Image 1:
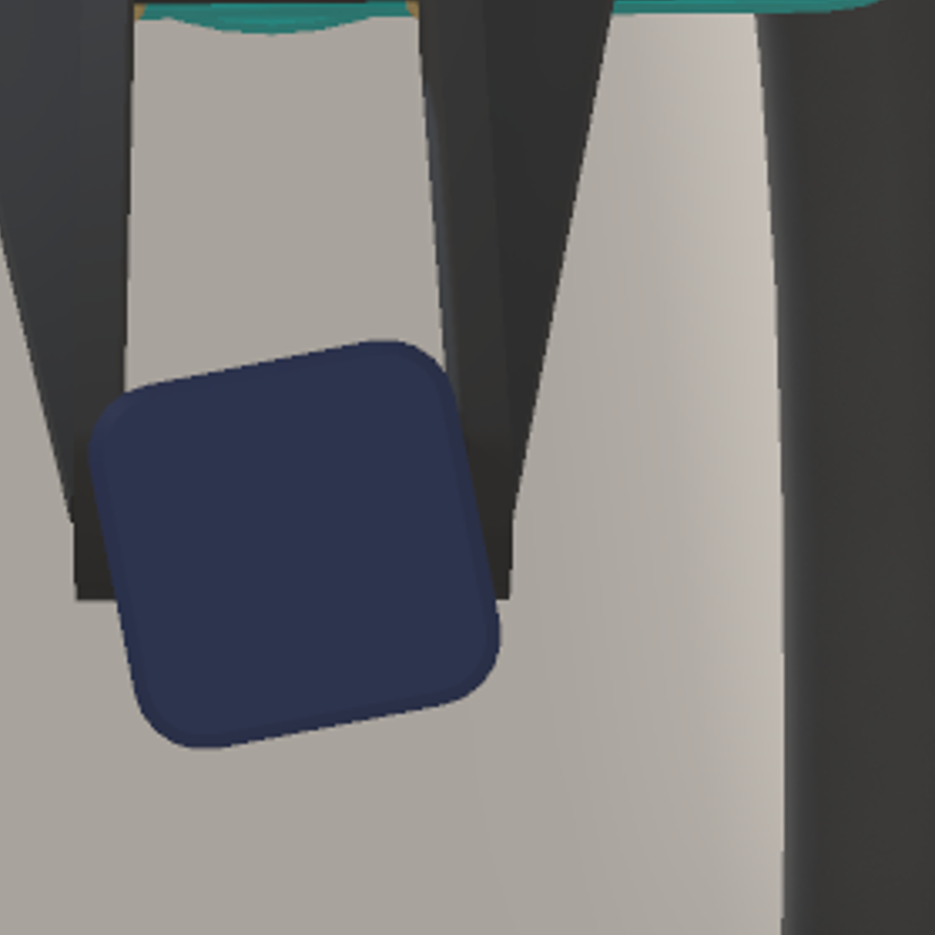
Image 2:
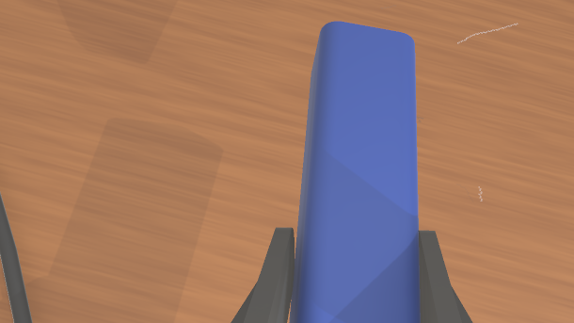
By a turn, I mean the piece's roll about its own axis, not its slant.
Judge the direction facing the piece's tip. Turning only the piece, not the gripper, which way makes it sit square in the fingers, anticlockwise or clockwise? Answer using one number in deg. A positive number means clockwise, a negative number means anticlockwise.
11
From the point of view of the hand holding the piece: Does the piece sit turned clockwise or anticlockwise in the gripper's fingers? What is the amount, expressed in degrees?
11 degrees clockwise
